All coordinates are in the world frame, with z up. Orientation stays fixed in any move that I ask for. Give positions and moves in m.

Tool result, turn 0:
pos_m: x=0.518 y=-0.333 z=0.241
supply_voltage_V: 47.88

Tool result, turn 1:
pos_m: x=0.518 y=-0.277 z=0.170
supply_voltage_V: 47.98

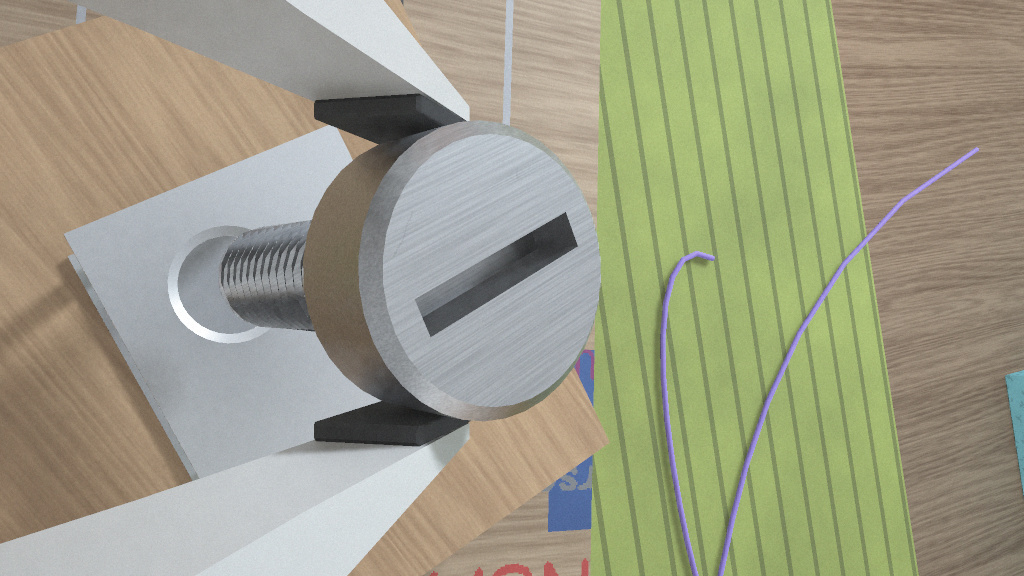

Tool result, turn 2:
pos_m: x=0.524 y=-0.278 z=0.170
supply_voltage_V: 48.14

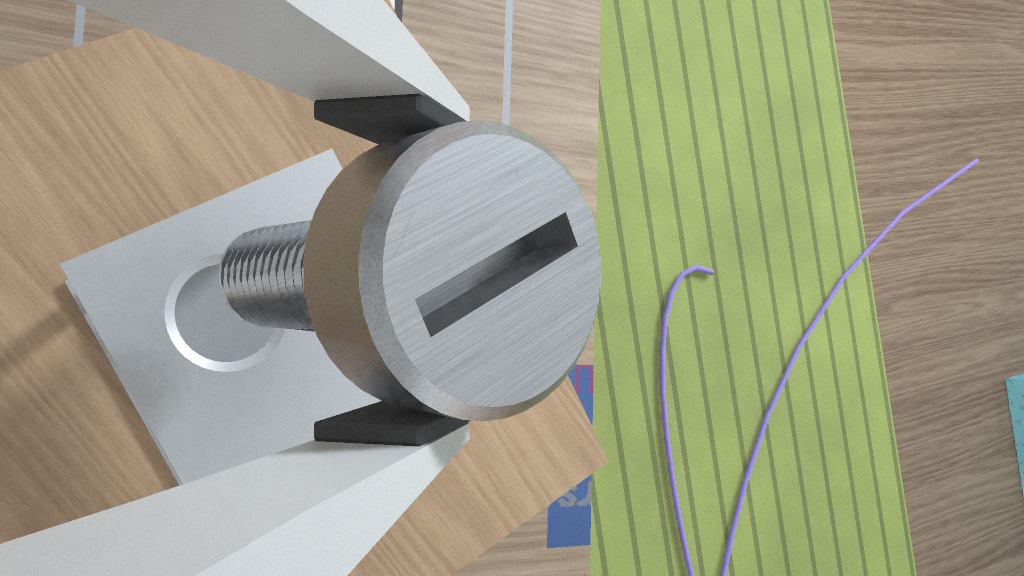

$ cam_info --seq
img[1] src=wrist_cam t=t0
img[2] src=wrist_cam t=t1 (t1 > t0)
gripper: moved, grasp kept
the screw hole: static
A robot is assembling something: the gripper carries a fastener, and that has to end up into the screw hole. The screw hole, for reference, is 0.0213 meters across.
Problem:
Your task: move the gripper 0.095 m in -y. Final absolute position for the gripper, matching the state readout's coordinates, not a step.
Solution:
x=0.524 y=-0.373 z=0.170
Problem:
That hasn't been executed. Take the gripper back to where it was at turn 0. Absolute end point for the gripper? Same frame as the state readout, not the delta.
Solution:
x=0.518 y=-0.333 z=0.241
